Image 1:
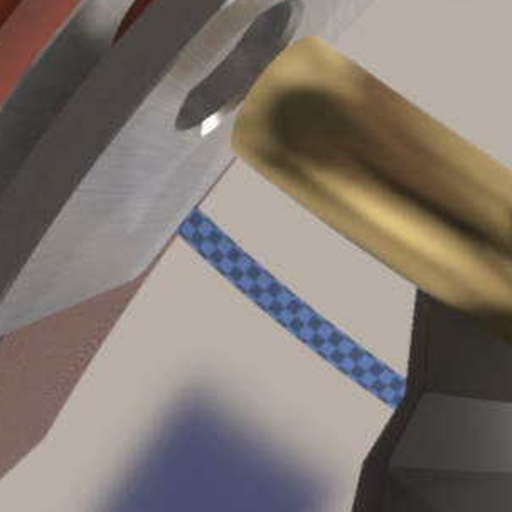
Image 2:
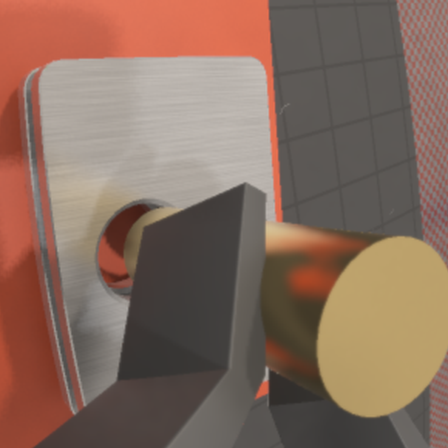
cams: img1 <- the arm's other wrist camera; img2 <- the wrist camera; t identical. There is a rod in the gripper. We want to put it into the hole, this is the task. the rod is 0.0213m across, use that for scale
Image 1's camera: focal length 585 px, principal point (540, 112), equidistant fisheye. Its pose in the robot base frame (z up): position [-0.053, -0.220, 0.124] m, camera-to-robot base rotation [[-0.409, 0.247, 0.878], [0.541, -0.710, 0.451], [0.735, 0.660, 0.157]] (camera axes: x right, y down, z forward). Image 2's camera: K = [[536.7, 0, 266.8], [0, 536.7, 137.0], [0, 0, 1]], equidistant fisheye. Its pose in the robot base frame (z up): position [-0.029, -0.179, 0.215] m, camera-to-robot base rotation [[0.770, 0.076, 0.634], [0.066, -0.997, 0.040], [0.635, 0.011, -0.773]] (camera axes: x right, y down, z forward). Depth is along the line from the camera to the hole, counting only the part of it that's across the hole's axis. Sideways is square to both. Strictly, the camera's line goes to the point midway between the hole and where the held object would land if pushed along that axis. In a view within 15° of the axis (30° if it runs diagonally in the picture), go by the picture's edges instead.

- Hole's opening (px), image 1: (240, 72)
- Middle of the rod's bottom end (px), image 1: (278, 97)
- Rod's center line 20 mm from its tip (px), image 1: (386, 175)
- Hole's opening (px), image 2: (147, 254)
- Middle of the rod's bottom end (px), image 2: (167, 252)
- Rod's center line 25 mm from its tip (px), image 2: (211, 268)
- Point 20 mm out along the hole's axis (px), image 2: (190, 272)
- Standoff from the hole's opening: 6.3 mm
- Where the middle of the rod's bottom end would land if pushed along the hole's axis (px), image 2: (155, 247)
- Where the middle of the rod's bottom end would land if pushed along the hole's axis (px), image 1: (248, 68)
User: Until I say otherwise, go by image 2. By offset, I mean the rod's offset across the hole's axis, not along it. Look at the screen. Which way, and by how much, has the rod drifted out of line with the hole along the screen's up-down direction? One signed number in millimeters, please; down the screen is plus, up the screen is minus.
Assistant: -2.2 mm
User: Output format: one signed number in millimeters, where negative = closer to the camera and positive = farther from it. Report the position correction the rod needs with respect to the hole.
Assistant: -1.2
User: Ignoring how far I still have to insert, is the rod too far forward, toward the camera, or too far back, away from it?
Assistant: It's too far back.
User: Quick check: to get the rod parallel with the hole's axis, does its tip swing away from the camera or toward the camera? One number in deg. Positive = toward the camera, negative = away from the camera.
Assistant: +10
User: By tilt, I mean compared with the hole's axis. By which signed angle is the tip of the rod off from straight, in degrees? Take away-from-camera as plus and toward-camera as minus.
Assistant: +10°
